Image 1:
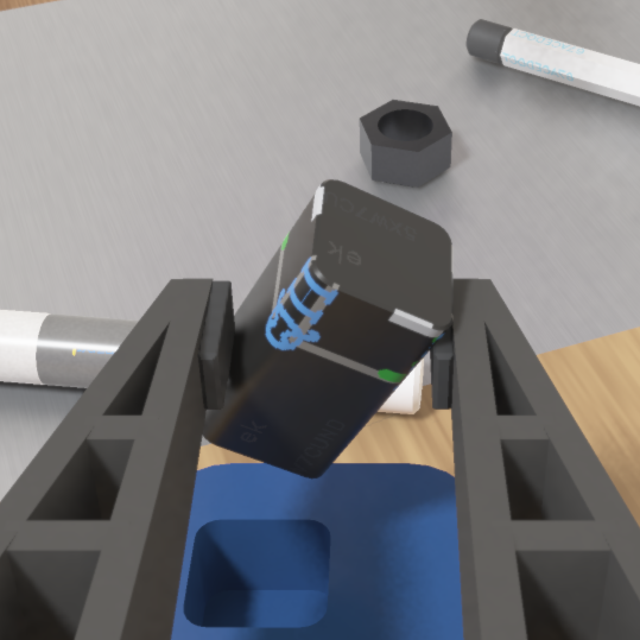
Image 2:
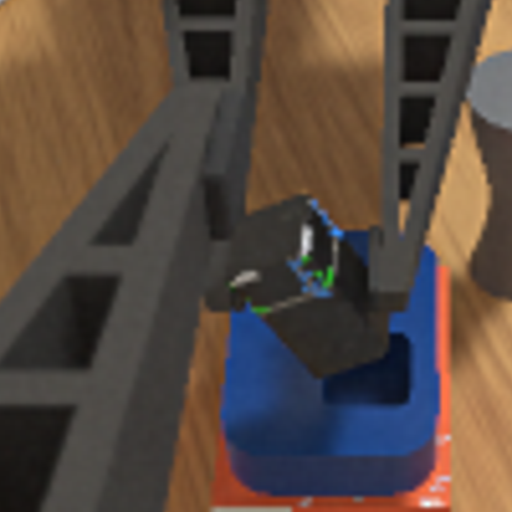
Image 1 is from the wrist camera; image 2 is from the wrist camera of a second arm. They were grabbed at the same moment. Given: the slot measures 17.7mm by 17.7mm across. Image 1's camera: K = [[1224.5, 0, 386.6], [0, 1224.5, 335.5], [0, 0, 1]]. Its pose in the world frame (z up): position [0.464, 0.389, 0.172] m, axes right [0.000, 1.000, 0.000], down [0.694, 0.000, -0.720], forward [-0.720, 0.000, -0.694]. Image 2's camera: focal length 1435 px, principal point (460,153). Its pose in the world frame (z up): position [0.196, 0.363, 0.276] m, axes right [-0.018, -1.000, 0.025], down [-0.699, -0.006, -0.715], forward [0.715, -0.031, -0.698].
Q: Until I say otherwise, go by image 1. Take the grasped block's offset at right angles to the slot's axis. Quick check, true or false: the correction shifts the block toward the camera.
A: True
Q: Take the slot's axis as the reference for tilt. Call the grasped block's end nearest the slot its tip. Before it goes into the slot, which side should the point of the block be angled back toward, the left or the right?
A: It should be angled back toward the right.
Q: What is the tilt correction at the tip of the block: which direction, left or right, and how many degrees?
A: Right, 27°
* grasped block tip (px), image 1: (267,409)
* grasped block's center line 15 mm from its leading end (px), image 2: (311,286)
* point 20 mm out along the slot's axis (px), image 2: (364,313)
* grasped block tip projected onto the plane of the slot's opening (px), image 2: (356,395)
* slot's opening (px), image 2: (366,368)
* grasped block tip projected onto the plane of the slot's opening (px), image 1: (277,534)
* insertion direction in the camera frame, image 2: [-0.03, 0.64, 0.77]
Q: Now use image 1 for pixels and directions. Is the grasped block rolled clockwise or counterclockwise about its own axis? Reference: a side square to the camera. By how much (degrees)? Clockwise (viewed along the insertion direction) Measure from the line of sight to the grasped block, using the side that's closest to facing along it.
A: 22° counterclockwise
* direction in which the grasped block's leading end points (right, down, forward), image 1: [-0.48, 0.59, 0.65]
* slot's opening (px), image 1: (259,570)
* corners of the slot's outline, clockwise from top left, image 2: (324,331), (411,331), (410,407), (320,407)
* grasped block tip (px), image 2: (353,336)
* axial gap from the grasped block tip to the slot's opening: 21.8 mm
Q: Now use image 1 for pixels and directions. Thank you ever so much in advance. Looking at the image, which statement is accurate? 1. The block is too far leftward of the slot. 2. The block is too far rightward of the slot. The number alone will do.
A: 2
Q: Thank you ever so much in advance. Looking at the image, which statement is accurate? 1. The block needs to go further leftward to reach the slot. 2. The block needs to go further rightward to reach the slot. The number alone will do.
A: 1
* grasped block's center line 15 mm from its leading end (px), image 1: (323,335)
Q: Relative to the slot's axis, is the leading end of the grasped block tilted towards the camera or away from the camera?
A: away
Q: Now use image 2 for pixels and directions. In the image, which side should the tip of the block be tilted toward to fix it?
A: Left
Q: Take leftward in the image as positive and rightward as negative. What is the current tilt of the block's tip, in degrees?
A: -28°
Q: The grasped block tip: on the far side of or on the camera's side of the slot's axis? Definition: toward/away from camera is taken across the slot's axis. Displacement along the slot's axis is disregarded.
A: camera's side
